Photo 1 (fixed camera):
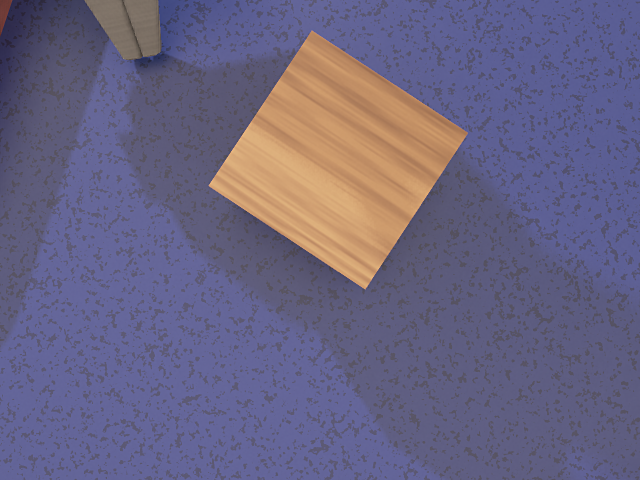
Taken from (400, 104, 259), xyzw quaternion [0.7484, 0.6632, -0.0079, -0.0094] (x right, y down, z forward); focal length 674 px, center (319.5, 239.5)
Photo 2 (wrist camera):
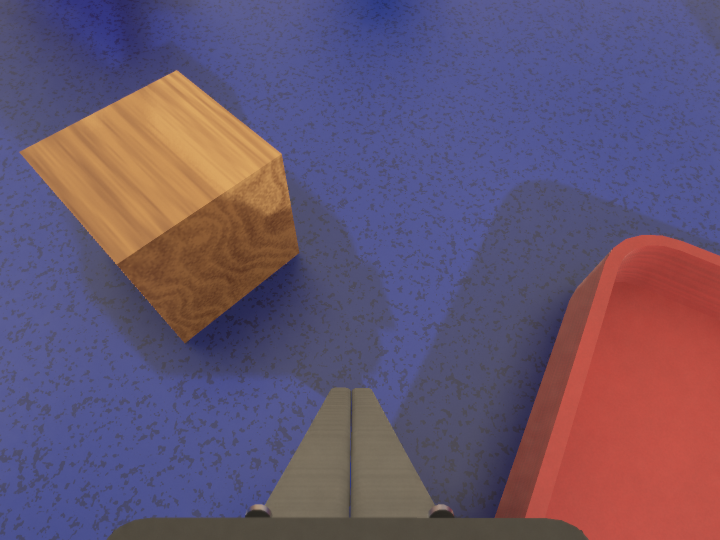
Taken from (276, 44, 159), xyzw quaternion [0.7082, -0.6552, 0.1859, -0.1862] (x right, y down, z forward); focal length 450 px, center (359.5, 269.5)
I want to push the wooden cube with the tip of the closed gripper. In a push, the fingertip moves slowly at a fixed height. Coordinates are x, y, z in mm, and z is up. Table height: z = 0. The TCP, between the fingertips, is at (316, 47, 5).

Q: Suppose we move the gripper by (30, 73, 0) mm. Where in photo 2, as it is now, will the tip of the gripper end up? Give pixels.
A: (166, 302)

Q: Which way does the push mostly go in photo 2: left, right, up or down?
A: left

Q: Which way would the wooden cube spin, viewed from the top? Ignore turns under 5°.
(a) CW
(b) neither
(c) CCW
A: a
